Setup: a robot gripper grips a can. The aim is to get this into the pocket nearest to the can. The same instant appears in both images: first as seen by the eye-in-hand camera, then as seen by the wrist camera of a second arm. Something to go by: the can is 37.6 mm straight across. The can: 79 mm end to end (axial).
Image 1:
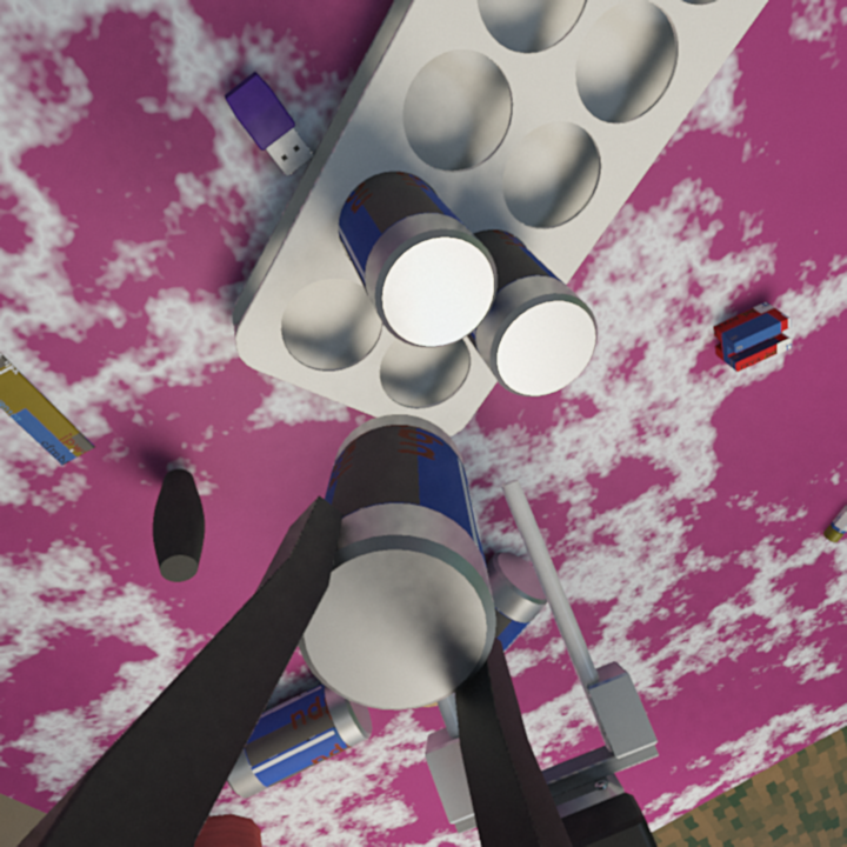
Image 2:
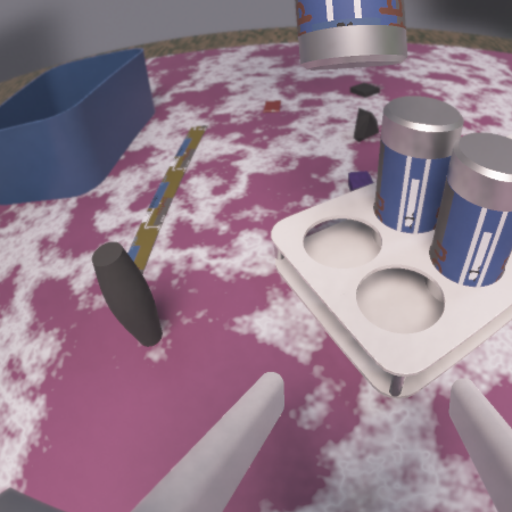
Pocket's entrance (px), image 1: (332, 326)
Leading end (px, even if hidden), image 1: (399, 474)
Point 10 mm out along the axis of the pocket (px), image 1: (337, 338)
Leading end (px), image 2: (354, 65)
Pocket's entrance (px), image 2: (342, 239)
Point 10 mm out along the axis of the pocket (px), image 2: (343, 224)
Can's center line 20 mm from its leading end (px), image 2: (350, 11)
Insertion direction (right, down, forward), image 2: [-0.05, 0.69, 0.72]
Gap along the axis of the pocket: 88.3 mm
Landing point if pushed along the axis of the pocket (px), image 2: (347, 247)
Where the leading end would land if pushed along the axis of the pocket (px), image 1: (343, 335)
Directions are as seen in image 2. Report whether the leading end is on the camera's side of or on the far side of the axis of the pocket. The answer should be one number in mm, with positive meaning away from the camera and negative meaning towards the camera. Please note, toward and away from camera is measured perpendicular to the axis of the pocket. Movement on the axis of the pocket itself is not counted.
-5.3
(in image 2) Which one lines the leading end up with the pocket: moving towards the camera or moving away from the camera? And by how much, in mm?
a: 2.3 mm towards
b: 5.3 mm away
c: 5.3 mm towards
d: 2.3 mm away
b
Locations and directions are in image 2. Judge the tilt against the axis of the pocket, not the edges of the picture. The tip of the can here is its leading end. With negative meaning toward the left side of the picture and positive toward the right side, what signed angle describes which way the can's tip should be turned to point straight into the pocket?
-6.7°
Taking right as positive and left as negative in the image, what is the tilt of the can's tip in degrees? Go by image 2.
6.7°
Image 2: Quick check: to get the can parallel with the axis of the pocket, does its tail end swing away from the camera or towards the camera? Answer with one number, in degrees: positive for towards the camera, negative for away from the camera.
20.9
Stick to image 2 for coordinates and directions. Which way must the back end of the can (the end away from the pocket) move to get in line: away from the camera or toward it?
Toward it
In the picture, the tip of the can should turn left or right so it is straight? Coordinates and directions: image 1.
left
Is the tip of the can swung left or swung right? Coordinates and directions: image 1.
It's swung right.
